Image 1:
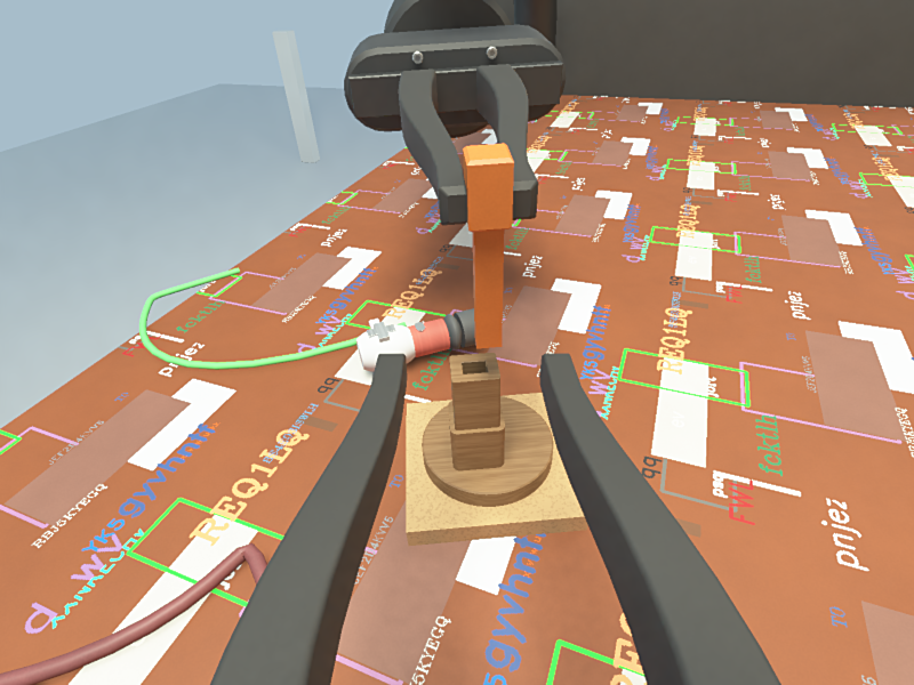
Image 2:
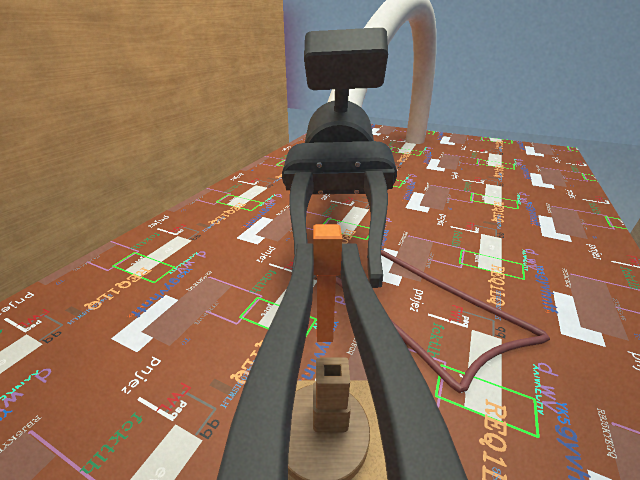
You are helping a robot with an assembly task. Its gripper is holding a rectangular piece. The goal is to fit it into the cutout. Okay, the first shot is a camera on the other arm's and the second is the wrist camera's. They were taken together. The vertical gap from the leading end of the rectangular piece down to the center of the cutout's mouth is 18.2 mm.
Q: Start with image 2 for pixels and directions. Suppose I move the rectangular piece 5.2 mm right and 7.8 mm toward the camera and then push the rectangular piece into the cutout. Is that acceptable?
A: No. Tilt the rectangular piece's upper end 3 deg toward the camera, pivoting on its tip. Then make that move, and push it straight in.
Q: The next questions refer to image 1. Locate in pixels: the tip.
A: (488, 341)
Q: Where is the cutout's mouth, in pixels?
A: (474, 367)
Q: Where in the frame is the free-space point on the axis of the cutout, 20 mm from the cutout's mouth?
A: (473, 325)
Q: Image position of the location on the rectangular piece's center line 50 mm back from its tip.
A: (487, 214)
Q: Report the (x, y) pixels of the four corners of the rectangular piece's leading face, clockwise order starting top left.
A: (474, 337), (499, 335), (501, 346), (476, 348)
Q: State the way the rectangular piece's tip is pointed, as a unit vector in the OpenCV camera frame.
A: [0.04, 0.75, 0.66]
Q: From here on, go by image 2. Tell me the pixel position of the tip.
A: (324, 337)
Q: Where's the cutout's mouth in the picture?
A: (332, 370)
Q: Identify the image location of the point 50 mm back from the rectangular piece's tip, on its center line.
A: (326, 264)
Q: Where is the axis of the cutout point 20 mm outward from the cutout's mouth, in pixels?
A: (333, 347)
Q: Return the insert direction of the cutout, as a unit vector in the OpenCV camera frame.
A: [0.00, 0.83, 0.56]
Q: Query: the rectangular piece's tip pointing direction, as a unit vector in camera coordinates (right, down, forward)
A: [0.00, 0.86, 0.51]
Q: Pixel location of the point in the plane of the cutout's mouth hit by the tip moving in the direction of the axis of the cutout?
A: (324, 357)
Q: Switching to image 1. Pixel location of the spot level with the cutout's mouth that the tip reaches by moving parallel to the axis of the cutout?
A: (488, 379)
